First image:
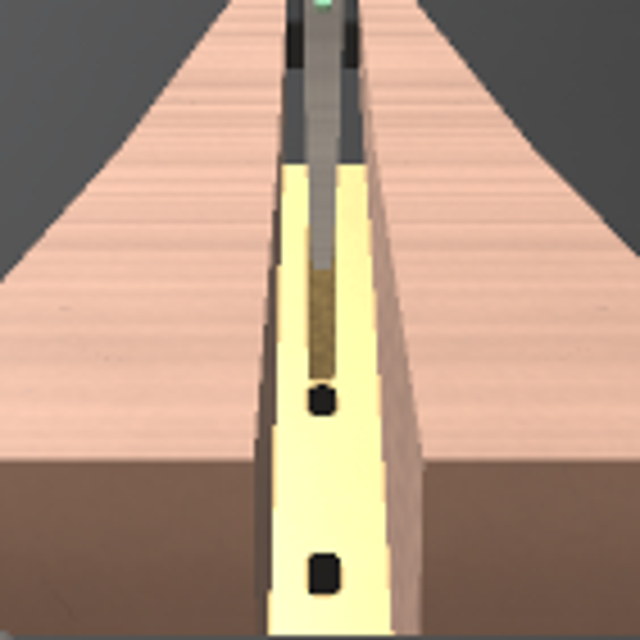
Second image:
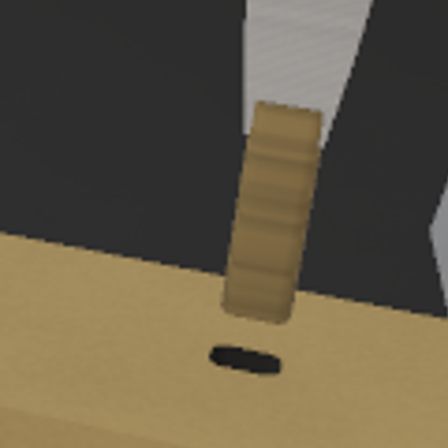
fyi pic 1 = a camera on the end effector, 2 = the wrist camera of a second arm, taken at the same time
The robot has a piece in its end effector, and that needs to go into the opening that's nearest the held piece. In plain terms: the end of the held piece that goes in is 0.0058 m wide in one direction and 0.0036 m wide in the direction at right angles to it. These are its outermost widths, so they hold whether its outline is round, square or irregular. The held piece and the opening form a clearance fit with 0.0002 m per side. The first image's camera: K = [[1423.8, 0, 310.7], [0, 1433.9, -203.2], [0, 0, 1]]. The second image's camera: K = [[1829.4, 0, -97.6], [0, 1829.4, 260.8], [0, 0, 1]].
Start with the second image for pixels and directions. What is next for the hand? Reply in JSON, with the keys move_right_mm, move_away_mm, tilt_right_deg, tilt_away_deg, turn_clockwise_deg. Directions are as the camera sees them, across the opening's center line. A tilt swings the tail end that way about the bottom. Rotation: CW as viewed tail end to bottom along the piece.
{"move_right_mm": -0.1, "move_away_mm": 0.0, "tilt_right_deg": 0, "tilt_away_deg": 0, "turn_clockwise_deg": 0}
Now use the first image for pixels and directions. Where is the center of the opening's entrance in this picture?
(321, 400)
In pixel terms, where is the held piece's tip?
(321, 367)
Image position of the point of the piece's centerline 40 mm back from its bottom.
(322, 72)
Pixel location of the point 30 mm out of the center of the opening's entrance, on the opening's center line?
(321, 185)
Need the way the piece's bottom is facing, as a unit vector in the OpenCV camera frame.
[0.00, 0.97, 0.24]
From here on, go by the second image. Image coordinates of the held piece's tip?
(256, 310)
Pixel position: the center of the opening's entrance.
(245, 360)
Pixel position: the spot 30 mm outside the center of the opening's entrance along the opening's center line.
(303, 23)
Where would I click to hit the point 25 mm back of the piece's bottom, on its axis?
(304, 25)
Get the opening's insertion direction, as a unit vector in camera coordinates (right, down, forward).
[-0.06, 0.89, 0.46]
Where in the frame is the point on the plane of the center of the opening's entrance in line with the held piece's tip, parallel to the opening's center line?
(247, 360)
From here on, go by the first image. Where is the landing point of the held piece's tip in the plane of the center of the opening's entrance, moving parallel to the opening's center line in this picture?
(321, 401)
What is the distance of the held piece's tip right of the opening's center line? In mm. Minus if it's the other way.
0
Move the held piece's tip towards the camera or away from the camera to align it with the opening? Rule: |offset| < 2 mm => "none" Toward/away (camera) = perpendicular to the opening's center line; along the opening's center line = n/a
none
